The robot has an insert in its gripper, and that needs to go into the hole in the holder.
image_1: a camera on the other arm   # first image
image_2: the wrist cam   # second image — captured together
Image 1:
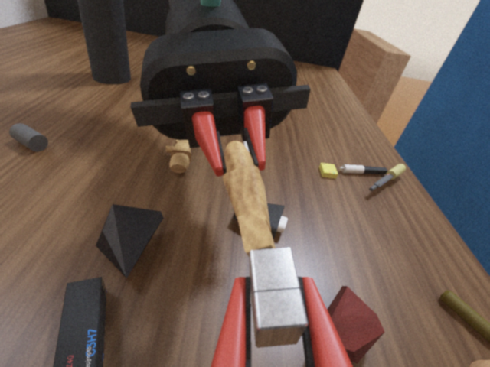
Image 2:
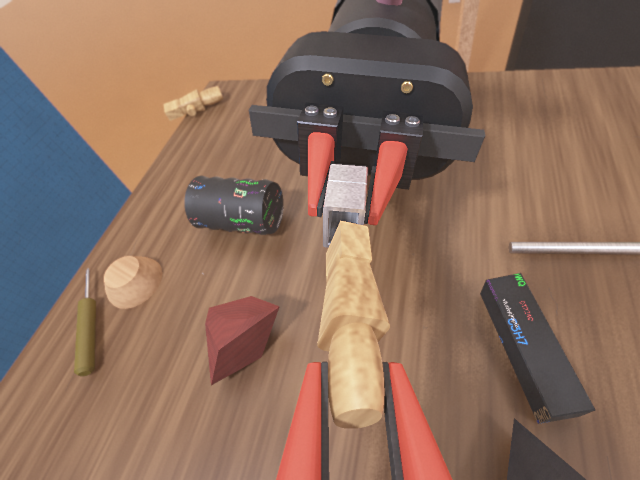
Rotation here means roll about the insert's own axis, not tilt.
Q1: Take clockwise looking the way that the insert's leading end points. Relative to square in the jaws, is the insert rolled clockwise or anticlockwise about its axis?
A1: clockwise

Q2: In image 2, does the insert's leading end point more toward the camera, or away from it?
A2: away
